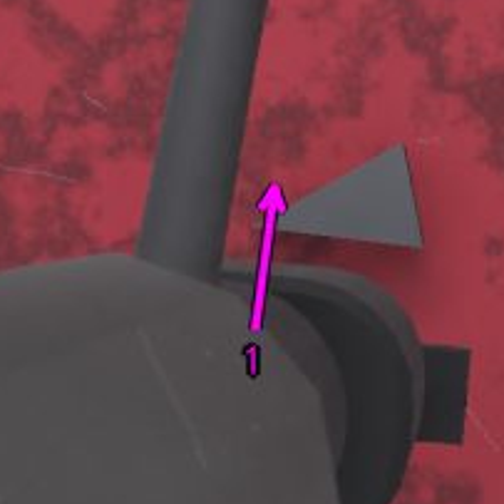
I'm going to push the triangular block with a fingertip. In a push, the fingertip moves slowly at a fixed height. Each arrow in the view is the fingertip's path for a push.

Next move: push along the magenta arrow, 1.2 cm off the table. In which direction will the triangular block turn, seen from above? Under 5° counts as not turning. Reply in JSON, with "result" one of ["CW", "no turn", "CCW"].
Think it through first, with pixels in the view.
The push goes from (255, 327) to (274, 188).
In the view, it goes mostly up.
The center of mass is at (362, 205).
The push's line passes left of the center of mass.
Pushing up, left of the center of mass, turns it clockwise.
Answer: {"result": "CW"}
